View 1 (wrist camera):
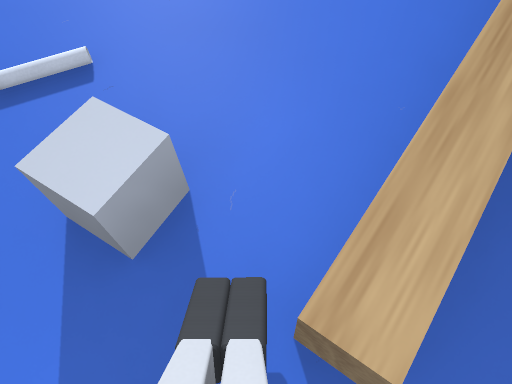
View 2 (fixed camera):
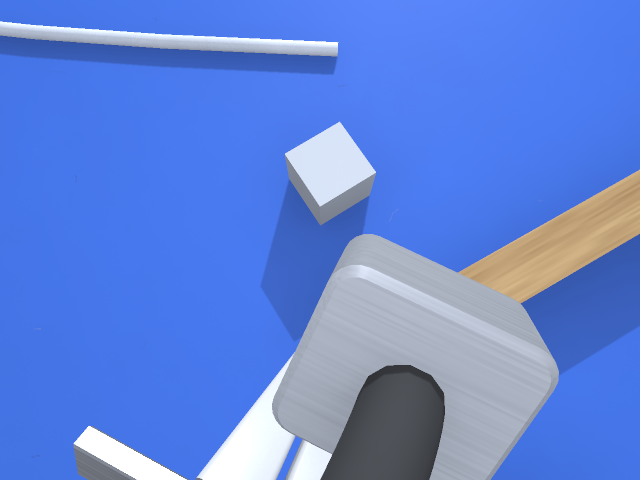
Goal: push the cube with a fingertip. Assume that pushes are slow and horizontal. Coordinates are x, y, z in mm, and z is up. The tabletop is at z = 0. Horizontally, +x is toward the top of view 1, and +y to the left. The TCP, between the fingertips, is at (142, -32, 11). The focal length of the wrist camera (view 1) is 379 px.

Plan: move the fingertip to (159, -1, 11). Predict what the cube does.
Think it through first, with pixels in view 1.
The push goes from (231, 293) to (115, 231).
In view 1, it goes mostly left.
The center of mass is at (112, 179). Projected to the push's height, it's at (116, 184).
The push's line passes below the center of mass.
Pushing left, below the center of mass, turns it clockwise.
Answer: It slides, and turns clockwise by about 25° (seen from above).

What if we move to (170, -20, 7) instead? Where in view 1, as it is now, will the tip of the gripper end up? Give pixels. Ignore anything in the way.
(194, 203)
